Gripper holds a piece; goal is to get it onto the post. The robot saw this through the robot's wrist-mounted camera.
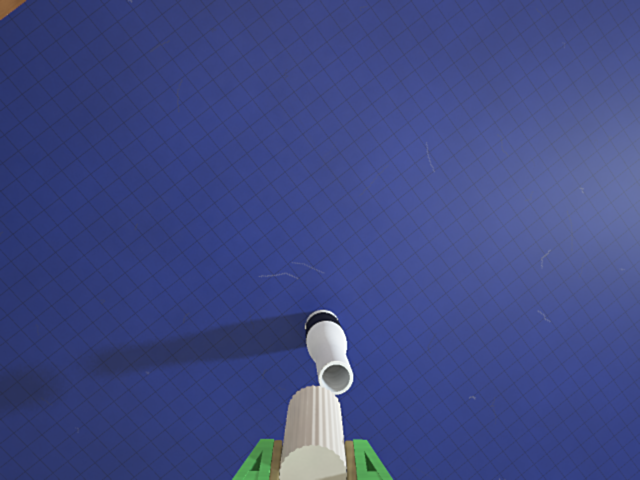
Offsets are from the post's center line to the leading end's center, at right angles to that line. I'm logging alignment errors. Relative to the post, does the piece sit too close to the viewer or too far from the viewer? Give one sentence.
It sits too far from the viewer.
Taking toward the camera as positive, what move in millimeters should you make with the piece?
5 mm
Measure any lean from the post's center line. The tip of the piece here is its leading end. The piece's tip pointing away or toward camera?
toward
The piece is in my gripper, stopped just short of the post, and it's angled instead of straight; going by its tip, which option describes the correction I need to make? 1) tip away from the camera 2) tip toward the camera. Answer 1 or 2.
1
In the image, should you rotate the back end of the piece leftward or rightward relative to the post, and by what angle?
Rightward, 5°
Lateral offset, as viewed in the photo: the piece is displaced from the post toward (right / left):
Left
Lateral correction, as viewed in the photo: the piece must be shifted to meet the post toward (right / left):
Right
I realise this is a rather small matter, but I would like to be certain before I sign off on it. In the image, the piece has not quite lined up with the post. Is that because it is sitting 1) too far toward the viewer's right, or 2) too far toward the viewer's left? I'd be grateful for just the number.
2
